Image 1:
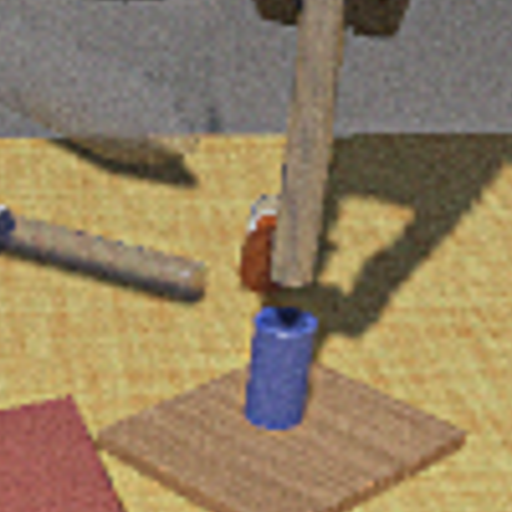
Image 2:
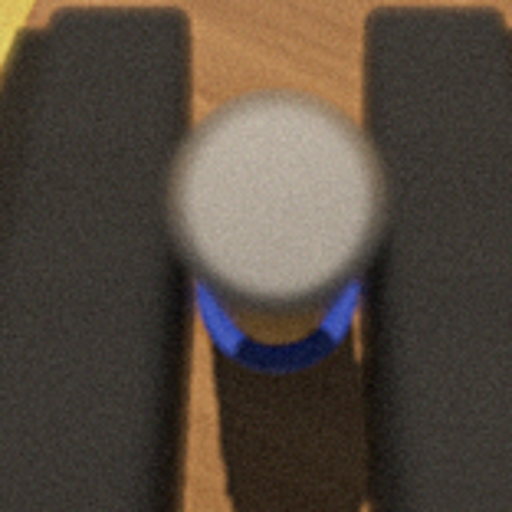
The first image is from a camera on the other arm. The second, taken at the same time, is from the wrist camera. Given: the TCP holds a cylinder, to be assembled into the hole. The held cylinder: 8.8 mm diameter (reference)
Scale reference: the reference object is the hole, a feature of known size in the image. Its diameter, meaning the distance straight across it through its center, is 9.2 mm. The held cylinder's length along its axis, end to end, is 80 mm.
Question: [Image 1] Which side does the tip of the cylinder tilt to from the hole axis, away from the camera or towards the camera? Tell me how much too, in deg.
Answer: 0 degrees
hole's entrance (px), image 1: (285, 319)
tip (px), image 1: (290, 280)
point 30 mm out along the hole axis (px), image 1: (303, 179)
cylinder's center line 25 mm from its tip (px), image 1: (306, 160)
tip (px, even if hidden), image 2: (276, 283)
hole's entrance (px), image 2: (277, 287)
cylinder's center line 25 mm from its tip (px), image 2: (276, 266)
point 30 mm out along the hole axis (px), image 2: (277, 268)
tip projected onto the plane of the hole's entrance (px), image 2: (276, 287)
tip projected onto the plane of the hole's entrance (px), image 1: (285, 319)
